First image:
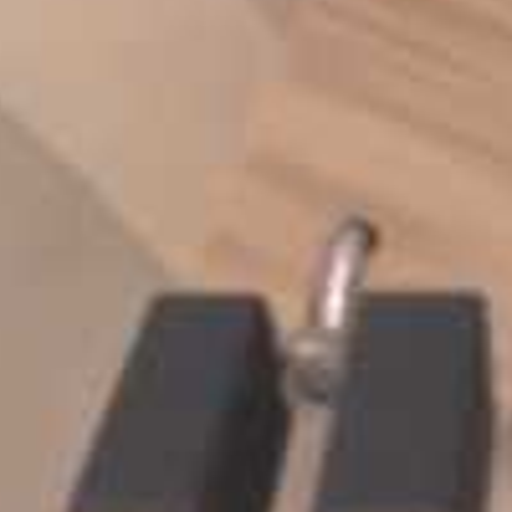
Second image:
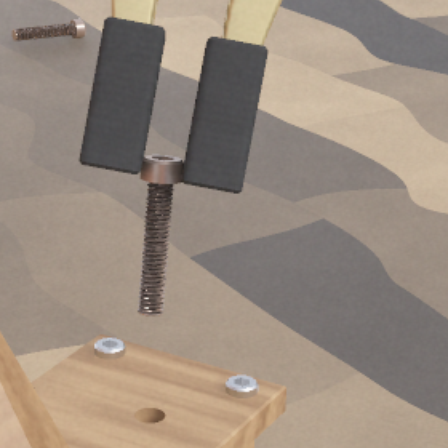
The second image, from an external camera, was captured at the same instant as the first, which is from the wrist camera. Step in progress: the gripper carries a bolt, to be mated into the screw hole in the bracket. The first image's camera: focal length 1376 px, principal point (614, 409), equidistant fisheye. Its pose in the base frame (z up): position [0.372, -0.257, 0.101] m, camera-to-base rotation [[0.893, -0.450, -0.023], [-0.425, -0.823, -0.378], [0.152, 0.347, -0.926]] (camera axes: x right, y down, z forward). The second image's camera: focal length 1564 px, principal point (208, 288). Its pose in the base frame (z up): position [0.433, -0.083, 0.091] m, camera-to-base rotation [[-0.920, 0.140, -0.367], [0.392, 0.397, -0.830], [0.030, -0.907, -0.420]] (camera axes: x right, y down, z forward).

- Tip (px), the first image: (345, 244)
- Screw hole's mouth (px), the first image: (356, 242)
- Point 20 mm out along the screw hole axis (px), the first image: (350, 297)
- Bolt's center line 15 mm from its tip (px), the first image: (330, 327)
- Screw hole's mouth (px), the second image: (149, 415)
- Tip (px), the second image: (150, 313)
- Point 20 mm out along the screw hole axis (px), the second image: (151, 301)
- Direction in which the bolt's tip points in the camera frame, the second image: [-0.09, 0.96, 0.25]
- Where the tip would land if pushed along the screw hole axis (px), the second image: (148, 430)
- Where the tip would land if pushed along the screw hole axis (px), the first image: (352, 196)

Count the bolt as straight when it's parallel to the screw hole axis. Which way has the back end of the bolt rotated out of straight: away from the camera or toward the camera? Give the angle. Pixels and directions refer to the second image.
Away from the camera, 10°

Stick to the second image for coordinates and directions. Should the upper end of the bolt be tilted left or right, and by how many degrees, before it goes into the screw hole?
Left, 4 degrees

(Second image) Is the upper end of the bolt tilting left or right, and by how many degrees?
Right, 4 degrees

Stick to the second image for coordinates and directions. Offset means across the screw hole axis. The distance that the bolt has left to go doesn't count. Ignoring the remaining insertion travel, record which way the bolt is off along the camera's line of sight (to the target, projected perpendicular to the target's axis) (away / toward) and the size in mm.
Toward, 4.7 mm

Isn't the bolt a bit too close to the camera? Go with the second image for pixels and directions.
Yes

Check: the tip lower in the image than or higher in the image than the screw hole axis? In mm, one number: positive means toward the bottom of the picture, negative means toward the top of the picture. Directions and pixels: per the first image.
-4.7

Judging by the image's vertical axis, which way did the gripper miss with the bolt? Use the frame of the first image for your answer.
Up
